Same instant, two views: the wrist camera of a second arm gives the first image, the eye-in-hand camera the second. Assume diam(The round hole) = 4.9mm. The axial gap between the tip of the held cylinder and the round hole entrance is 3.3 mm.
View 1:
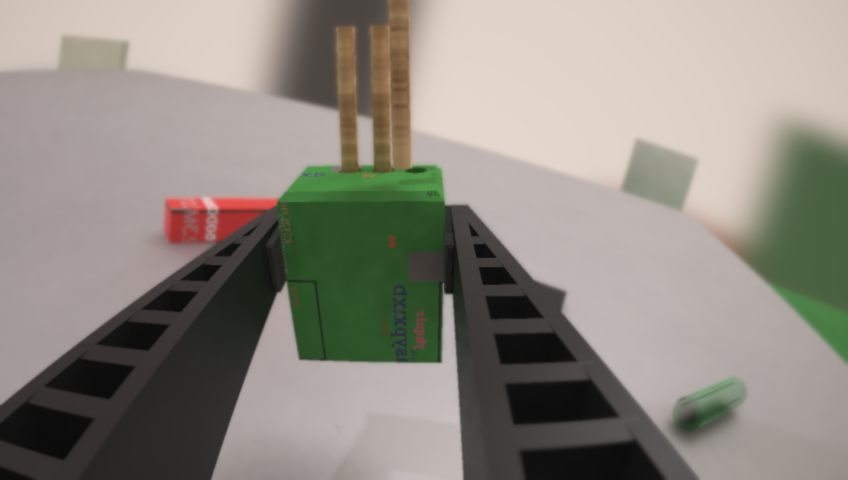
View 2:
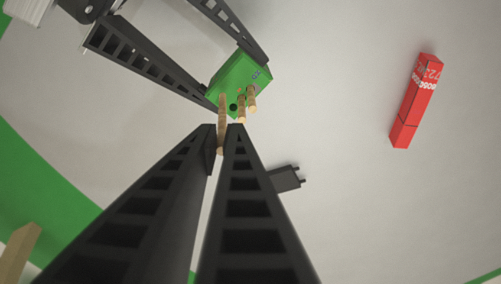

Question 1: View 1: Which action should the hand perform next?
Swing the held cylinder's back end 3 degrees to the near side, pivoting on its leading end. Move the held cylinder 0.29 cm right and 0.97 cm to the far side. Then slide it straight in.
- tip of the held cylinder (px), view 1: (402, 167)
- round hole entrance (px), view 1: (415, 170)
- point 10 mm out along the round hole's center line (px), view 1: (415, 126)
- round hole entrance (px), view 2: (233, 107)
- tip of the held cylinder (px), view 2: (222, 95)
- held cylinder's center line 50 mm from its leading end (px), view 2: (221, 137)
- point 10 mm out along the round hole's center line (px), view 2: (232, 113)
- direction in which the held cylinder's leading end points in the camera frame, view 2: [-0.09, -0.49, 0.87]
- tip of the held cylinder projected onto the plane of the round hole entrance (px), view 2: (223, 93)
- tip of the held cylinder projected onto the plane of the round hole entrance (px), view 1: (402, 182)
